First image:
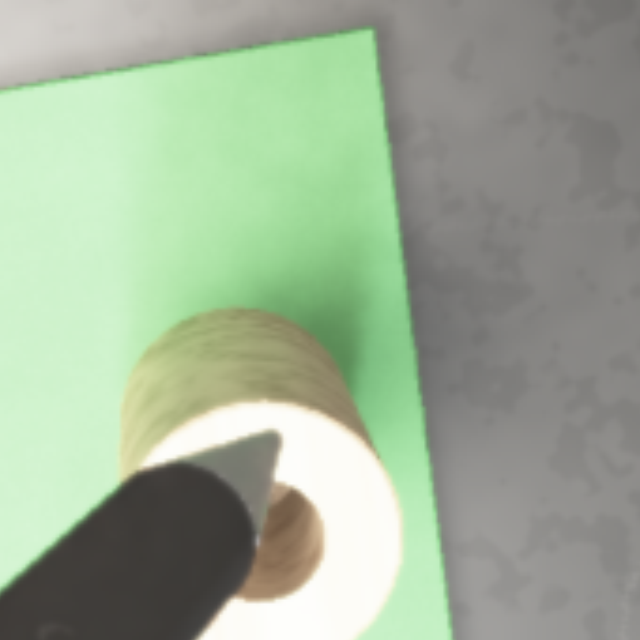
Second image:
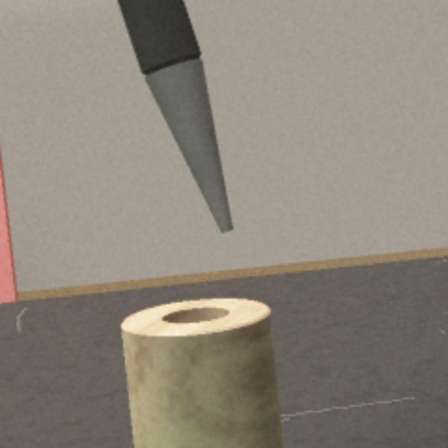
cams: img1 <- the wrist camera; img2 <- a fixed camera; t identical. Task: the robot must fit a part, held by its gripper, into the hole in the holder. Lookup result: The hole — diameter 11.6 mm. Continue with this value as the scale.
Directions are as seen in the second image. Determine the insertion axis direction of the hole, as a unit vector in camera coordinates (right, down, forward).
[0.10, 0.99, 0.12]
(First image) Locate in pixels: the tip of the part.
[271, 440]
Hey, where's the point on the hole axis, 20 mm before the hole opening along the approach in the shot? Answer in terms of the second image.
[184, 198]
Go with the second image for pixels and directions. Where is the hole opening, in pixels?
[195, 315]
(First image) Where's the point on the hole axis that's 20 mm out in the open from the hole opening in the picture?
[276, 610]
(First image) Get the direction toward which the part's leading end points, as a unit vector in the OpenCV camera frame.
[0.31, -0.24, 0.92]
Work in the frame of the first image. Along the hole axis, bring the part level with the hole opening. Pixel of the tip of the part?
[262, 408]
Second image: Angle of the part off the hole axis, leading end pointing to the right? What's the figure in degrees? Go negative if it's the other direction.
13
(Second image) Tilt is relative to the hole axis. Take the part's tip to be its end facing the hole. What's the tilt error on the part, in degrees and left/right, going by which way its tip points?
13° right
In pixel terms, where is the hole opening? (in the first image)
[261, 541]
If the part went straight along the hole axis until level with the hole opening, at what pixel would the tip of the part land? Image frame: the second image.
[234, 299]
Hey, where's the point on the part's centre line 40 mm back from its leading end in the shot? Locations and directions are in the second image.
[155, 15]
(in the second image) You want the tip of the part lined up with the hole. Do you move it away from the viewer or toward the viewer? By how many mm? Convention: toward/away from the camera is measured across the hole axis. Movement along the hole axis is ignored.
Toward, 10.1 mm
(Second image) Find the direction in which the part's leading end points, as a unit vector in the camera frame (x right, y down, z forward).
[0.32, 0.95, -0.04]
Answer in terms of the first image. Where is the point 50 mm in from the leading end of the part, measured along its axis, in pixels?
[101, 619]
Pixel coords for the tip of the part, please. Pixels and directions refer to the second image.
[227, 231]
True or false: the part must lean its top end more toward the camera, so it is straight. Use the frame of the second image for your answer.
True
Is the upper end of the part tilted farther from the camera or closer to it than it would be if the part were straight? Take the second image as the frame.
farther
